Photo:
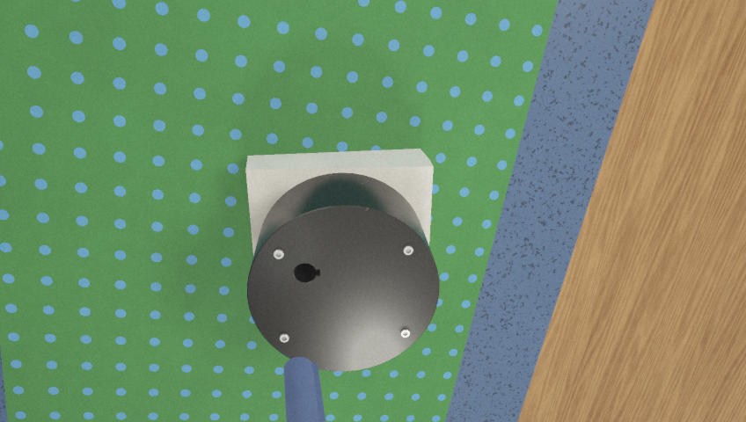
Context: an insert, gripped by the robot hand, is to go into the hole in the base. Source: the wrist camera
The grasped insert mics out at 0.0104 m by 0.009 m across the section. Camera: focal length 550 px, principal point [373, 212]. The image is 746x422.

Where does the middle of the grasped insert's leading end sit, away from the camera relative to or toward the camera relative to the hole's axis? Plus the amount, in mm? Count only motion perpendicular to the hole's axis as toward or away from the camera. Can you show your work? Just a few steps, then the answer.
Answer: Tip at [298, 367], hole at [305, 273]
Gap along the axis ≈ 72.1 mm
Pushed straight in, it lands at [306, 258]
Its miss has a component of 15.4 px toward the camera
Scale that way ≈ 2.05 px/mm
Offset = 15.4 / 2.05 = 7.5 mm
Final answer: 7.5 mm toward
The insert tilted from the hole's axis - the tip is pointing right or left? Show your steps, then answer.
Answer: Tip at [298, 367]
20 mm back along its center line: [302, 414]
If it were straight, that would be at [294, 414]
The difference has a component of 7.8 px right
At about 3.66 px/mm, that's 7.8 / 3.66 = 2.1 mm
Its rear end leans asin(2.1 / 20) = 6° that way, so its tip points left
Final answer: Left
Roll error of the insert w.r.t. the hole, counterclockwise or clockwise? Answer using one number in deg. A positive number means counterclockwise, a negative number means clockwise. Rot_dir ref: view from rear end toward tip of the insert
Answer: 2
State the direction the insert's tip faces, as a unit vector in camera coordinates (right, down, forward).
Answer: [-0.18, -0.40, 0.90]
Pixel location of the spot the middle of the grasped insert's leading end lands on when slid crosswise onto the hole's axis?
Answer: [296, 386]
